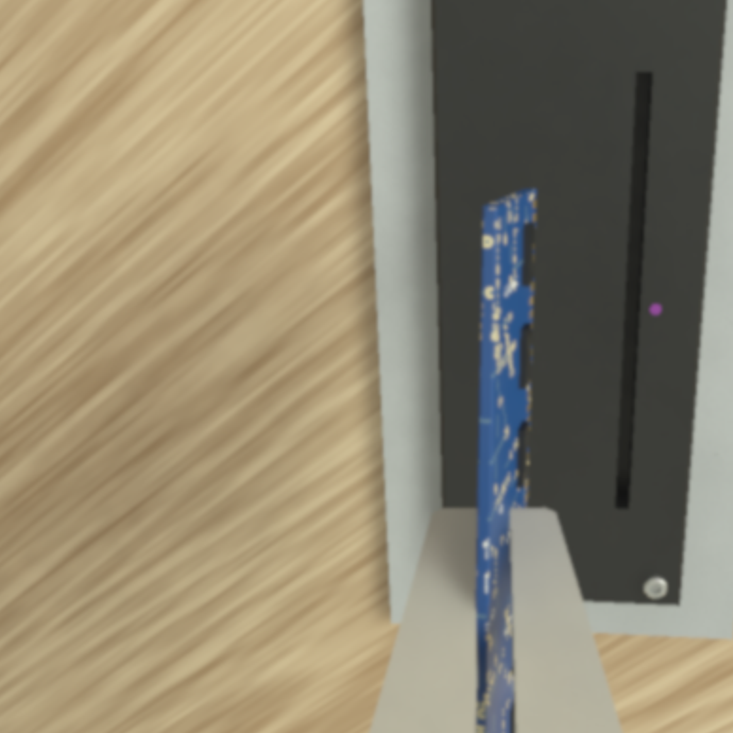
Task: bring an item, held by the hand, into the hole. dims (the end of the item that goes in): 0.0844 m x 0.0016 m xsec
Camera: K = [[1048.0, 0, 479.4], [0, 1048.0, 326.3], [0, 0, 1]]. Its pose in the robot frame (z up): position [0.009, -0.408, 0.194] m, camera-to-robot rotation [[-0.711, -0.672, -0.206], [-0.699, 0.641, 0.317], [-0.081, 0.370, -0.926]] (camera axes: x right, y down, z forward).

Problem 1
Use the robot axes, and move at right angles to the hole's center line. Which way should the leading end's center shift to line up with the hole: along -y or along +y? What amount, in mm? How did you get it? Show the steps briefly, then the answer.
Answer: Move right ≈ 18.7 mm, along [-0.67, -0.74, 0.00]
Move to the far side ≈ -9.5 mm, along [-0.74, 0.67, 0.00]
y: 18.7 × -0.74 + -9.5 × 0.67 = -20.2 mm
=> 20.2 mm -y

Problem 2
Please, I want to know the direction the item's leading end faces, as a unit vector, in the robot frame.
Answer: [-0.20, 0.08, -0.98]

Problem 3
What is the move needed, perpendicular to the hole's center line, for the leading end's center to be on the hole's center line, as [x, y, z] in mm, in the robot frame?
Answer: [-5.5, -20.3, 0.0]

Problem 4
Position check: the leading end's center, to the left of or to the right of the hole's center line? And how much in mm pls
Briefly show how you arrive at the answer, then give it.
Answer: Leading end at (523, 468), hole at (632, 308)
Gap along the axis ≈ 42.4 mm
Pushed straight in, it lands at (532, 357)
Its miss has a component of 100.7 px left
Scale that way ≈ 5.37 px/mm
Offset = 100.7 / 5.37 = 18.8 mm
=> 18.8 mm left

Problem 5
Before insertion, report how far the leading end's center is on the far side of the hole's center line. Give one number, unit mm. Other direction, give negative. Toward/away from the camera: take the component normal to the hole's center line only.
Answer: 9.5

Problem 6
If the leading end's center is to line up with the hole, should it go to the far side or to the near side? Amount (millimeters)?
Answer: 9.5 mm to the near side

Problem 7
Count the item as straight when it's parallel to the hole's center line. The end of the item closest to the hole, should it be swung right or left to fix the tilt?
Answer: It should be swung left.

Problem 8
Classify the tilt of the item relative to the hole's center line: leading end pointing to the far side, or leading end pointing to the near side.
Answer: Far side

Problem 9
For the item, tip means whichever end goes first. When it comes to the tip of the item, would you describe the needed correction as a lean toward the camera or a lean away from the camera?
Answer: Toward

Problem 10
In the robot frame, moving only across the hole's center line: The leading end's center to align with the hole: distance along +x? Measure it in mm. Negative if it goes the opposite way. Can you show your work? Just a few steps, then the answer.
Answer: Move right ≈ 18.7 mm, along [-0.67, -0.74, 0.00]
Move to the far side ≈ -9.5 mm, along [-0.74, 0.67, 0.00]
x: 18.7 × -0.67 + -9.5 × -0.74 = -5.5 mm
=> -5.5
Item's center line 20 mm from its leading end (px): (505, 514)
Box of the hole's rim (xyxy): [614, 76, 652, 505]
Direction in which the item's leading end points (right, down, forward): [0.16, -0.18, 0.97]
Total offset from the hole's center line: 21.0 mm
